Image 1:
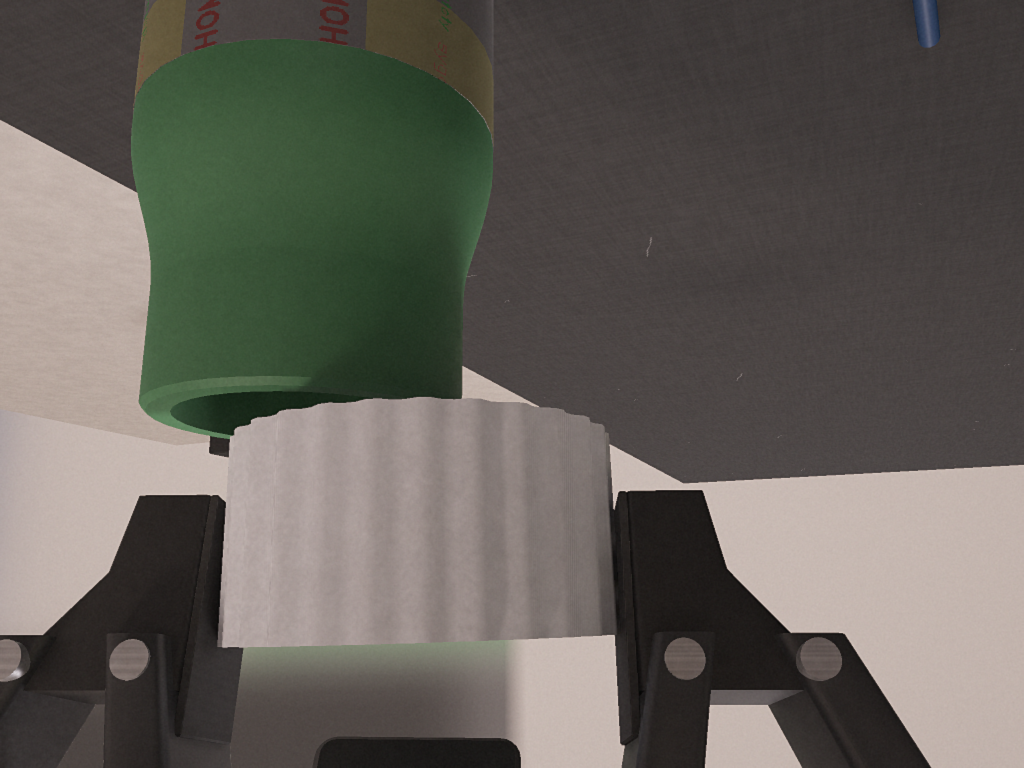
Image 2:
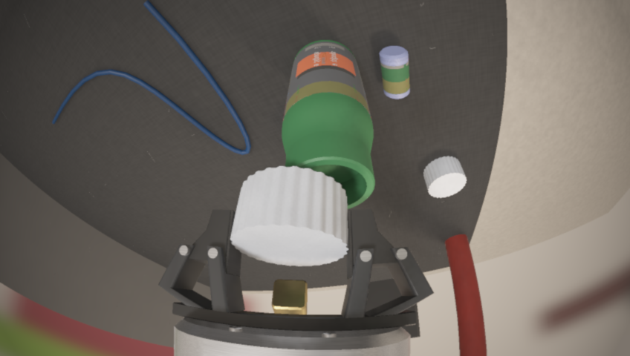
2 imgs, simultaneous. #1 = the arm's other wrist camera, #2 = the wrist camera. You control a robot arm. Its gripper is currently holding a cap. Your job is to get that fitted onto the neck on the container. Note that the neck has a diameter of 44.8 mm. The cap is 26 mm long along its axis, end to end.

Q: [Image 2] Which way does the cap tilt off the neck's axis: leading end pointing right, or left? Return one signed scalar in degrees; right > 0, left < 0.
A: 1
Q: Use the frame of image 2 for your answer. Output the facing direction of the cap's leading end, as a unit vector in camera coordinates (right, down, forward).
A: [0.04, -0.81, 0.59]
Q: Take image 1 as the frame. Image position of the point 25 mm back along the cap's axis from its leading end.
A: (424, 631)
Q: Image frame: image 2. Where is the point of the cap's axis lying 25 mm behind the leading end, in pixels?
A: (289, 247)
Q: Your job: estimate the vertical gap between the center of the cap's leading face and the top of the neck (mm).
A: 4.1 mm
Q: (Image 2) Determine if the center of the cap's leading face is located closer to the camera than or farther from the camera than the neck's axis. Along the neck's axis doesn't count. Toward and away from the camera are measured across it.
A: Farther
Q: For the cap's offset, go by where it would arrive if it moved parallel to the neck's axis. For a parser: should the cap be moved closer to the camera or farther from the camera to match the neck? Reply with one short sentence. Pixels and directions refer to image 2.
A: It should be moved closer to the camera.
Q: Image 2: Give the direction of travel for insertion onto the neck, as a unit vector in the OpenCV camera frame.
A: [0.01, -0.79, 0.62]
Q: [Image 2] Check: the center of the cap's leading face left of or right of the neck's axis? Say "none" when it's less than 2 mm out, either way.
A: Left
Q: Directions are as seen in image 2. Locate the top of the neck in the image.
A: (329, 189)
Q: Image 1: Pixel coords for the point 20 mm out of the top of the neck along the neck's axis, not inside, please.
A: (298, 562)
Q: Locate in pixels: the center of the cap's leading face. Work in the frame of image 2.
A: (293, 199)
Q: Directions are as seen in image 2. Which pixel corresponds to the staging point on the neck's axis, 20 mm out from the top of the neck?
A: (329, 226)
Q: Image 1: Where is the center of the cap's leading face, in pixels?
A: (423, 444)
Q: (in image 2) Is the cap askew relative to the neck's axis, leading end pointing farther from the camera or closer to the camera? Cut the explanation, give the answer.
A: Closer
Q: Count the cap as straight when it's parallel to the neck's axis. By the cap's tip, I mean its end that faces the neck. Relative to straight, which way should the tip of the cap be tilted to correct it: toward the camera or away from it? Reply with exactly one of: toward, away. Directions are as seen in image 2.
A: away
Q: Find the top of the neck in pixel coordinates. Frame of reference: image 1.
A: (306, 420)
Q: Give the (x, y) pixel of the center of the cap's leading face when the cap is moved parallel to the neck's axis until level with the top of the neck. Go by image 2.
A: (294, 192)
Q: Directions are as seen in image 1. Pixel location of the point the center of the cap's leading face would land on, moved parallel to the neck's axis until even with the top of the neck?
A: (424, 416)
